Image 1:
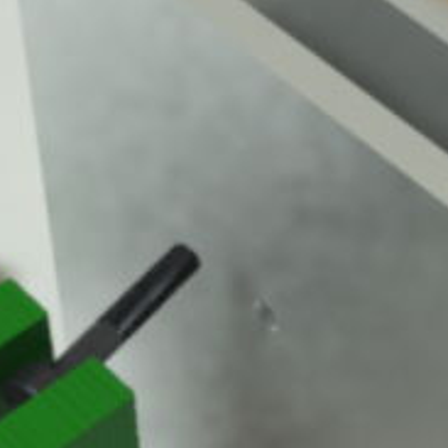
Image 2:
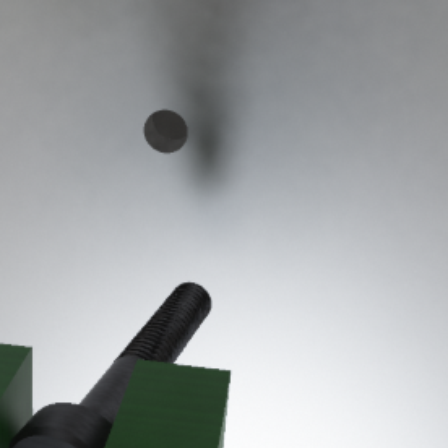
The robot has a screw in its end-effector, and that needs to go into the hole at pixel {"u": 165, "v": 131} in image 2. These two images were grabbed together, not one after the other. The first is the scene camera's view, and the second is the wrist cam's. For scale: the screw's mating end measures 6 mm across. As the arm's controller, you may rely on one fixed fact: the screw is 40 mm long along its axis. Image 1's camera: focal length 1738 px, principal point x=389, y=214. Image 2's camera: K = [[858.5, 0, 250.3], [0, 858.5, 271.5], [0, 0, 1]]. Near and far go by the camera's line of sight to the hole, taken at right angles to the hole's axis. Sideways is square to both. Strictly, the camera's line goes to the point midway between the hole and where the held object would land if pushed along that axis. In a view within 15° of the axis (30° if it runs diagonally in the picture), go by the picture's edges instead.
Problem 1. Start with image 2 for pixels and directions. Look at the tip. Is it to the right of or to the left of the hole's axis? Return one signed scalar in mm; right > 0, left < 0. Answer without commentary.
+12.3

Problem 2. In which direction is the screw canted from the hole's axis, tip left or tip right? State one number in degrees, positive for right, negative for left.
+11

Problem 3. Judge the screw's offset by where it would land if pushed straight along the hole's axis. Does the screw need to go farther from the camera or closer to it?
Closer to the camera, by 17.1 mm.

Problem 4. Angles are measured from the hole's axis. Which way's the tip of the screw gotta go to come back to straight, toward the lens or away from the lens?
Away

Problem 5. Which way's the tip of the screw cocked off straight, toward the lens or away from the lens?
Toward
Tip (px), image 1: x=187, y=256
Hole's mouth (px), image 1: x=266, y=315
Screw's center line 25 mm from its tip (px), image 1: x=91, y=350
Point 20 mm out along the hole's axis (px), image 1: x=179, y=378
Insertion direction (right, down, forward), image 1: [0.71, -0.50, 0.50]
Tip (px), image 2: x=192, y=300
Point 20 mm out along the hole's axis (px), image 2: x=139, y=174
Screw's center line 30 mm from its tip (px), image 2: x=97, y=423
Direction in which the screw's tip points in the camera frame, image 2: [0.28, -0.41, 0.87]
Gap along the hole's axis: 11.7 mm
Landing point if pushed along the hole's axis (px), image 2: x=202, y=266
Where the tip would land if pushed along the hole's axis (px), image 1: x=240, y=220
